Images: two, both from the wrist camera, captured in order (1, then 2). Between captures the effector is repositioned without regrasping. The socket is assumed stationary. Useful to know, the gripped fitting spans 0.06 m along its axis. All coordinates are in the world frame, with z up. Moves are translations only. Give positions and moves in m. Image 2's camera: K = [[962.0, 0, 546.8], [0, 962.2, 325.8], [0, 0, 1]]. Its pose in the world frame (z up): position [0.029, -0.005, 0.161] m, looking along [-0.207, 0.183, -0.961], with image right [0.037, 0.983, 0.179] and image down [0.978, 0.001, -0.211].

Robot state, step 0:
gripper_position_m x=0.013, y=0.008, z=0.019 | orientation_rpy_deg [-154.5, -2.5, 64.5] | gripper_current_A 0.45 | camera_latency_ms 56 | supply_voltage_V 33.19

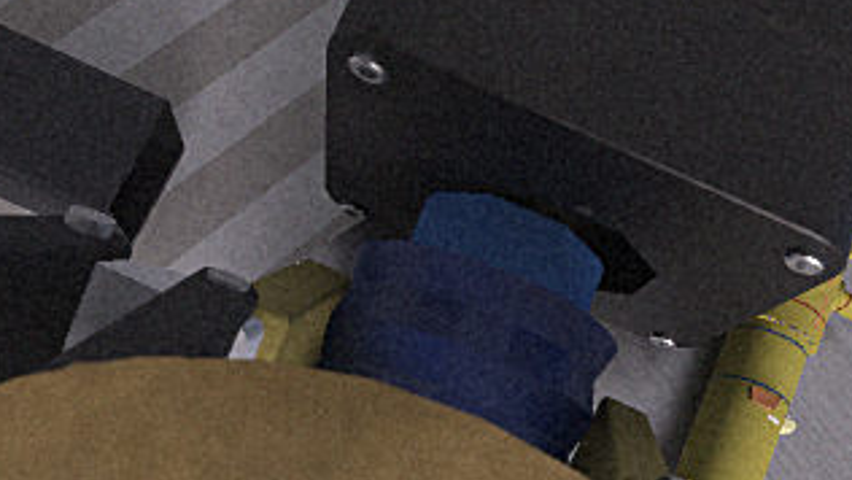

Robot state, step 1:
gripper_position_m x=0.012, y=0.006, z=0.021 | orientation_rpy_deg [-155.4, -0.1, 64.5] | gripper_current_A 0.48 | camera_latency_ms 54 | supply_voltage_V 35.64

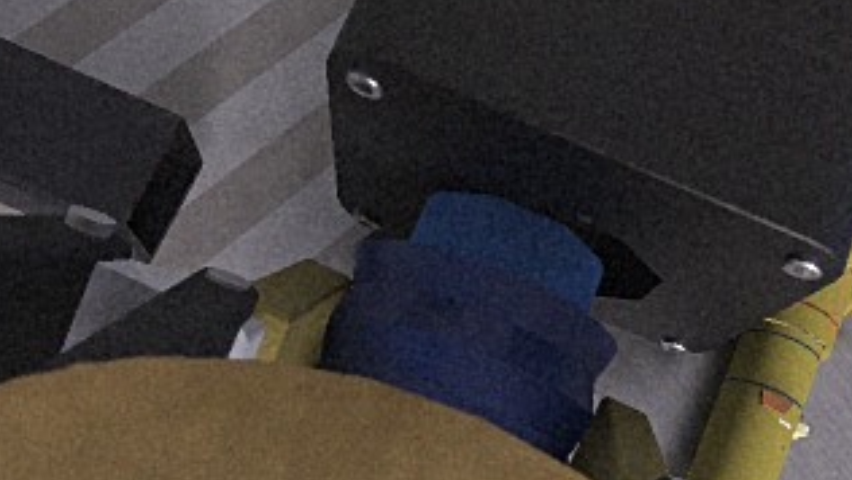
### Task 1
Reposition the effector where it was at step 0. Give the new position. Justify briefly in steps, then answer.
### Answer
Now at x=0.012, y=0.006, z=0.021
Move by x=0.001, y=0.002, z=-0.002
x: 0.012 + 0.001 = 0.013
y: 0.006 + 0.002 = 0.008
z: 0.021 - 0.002 = 0.019
Answer: x=0.013, y=0.008, z=0.019
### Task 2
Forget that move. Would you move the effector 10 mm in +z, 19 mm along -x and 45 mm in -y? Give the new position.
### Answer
x=-0.007, y=-0.039, z=0.031
